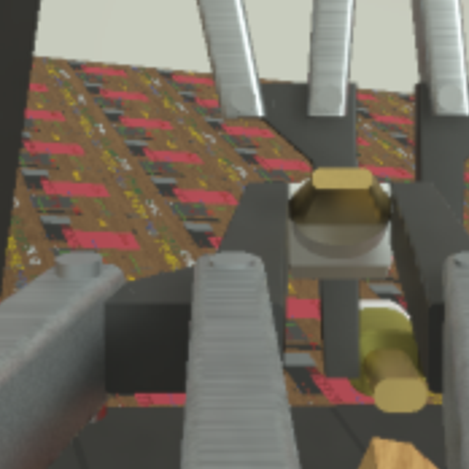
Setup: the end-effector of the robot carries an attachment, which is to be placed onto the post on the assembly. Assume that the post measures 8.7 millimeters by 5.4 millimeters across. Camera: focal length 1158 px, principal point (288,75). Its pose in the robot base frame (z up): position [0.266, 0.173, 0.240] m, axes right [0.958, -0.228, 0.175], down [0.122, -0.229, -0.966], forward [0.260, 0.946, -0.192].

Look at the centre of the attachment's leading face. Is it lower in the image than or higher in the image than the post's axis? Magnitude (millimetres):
Higher, 25 mm
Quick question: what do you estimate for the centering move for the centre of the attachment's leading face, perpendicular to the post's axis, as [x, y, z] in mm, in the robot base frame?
[12.8, -8.4, -22.4]
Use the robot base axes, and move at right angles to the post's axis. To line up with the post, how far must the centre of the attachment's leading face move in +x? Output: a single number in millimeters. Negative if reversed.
13
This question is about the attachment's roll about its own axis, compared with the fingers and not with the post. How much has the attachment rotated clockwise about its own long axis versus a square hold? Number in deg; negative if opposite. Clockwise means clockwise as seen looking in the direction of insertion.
0
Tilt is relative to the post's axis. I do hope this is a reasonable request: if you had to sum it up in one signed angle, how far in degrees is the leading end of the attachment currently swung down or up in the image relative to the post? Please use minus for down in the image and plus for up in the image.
-16°
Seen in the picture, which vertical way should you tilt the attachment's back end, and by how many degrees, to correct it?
Down, 16°
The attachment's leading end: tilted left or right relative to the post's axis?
Right
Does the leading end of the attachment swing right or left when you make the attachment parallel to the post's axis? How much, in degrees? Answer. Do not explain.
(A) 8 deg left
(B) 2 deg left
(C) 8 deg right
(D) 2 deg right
B
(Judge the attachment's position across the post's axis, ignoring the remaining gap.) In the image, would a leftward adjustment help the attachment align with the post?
No
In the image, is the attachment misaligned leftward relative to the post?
Yes
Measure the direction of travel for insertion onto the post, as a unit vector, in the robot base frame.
[0.25, 0.94, -0.21]
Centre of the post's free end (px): (400,395)
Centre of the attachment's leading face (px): (337,241)
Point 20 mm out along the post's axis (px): (415,430)
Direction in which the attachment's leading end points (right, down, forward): [0.03, 0.30, 0.95]
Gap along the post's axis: 3 mm
